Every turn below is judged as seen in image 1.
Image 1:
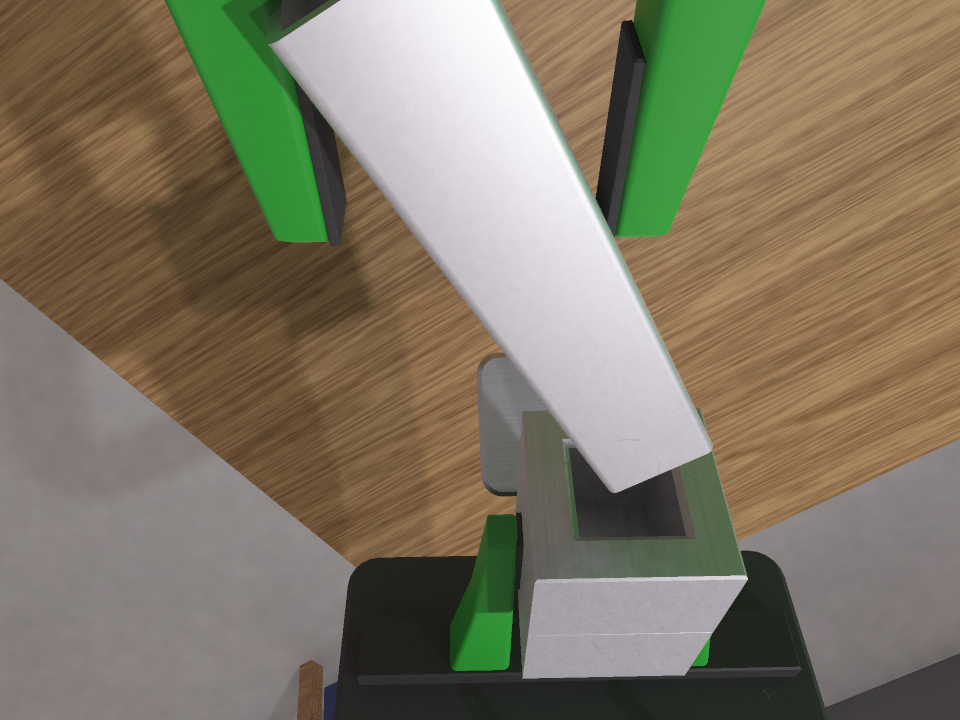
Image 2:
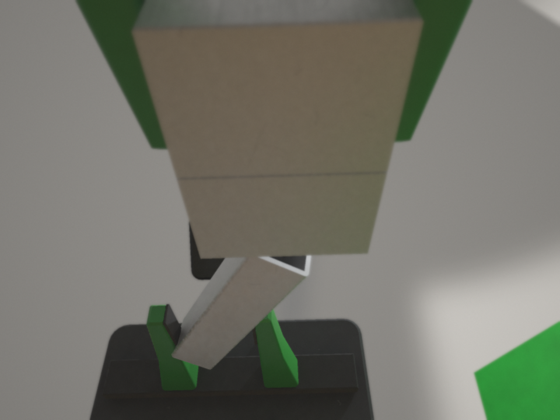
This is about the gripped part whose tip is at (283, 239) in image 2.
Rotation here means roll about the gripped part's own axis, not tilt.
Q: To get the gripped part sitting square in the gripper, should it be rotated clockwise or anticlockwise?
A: clockwise
